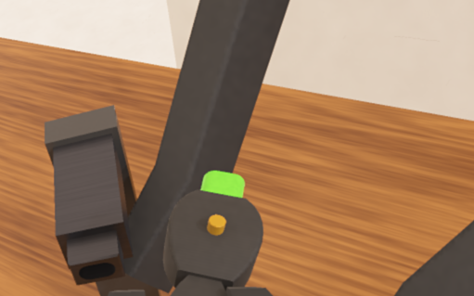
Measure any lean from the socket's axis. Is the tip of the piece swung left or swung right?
It's swung right.
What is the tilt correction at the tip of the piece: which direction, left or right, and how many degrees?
Left, 19°
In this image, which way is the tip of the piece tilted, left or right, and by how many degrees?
Right, 19 degrees
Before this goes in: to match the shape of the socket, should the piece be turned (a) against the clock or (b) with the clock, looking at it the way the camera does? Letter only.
a
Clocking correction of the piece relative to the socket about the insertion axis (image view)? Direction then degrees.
CCW 14 deg
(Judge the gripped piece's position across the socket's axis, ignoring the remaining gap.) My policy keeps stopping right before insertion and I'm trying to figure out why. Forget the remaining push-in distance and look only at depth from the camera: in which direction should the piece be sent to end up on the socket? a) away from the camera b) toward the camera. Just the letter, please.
a
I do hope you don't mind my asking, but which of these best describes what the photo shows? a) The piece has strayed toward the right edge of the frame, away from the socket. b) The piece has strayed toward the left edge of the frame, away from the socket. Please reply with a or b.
a
